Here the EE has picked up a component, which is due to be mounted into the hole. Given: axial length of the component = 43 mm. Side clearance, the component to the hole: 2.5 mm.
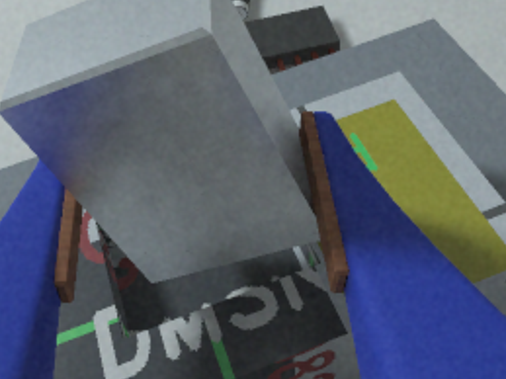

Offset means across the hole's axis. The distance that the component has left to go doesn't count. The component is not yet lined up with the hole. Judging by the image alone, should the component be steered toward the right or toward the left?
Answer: Toward the left
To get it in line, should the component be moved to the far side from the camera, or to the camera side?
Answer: To the far side from the camera, 1.4 mm.
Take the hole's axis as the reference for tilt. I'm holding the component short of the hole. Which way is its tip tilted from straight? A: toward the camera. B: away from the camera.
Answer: A
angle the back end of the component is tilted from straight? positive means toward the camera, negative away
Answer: -9°
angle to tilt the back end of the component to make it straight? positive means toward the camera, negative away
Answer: +9°
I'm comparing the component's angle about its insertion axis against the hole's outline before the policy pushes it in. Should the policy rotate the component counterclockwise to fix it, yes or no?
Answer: Yes.
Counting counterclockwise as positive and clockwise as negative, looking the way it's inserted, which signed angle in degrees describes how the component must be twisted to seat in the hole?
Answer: 16°
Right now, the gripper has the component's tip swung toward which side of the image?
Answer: Right
